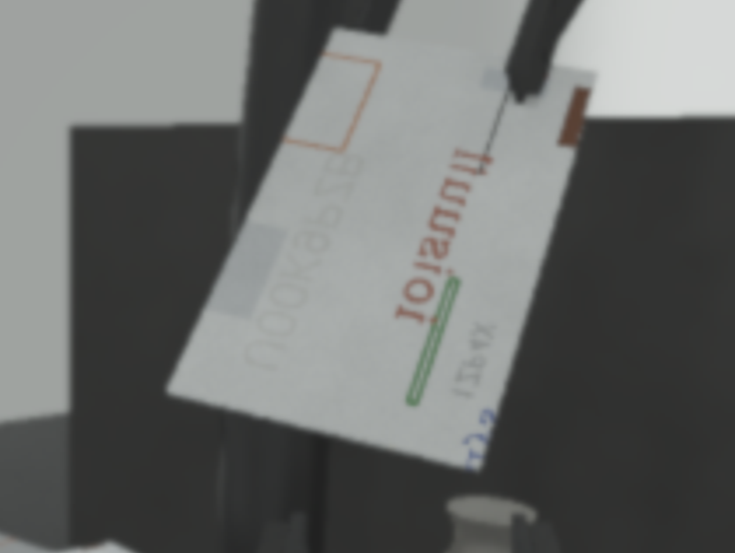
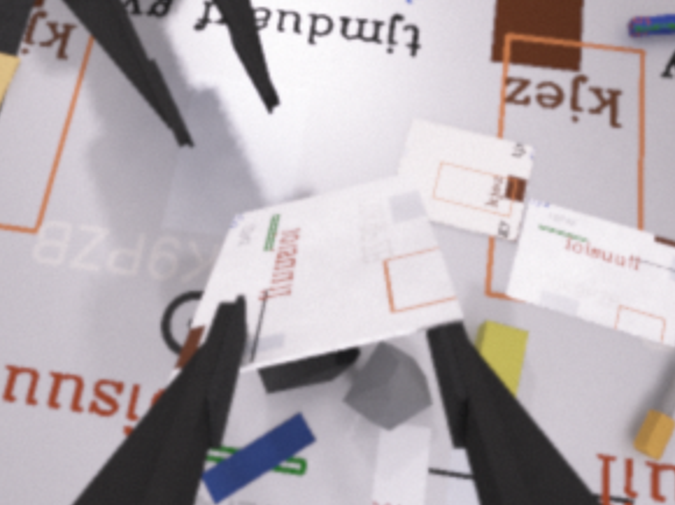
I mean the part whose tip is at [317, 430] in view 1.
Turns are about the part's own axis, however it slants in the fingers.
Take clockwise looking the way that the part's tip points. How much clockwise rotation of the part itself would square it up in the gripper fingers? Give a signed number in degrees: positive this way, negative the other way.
15

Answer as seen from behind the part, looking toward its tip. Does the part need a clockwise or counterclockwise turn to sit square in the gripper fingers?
Clockwise

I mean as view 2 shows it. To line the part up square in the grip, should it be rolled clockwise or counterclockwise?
Clockwise
